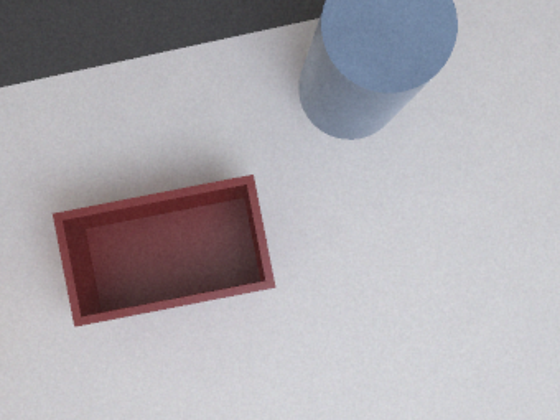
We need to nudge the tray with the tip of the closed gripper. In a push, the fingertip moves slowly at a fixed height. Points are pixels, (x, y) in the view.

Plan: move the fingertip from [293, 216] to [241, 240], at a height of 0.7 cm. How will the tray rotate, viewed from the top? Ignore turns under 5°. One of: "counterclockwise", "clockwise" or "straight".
straight
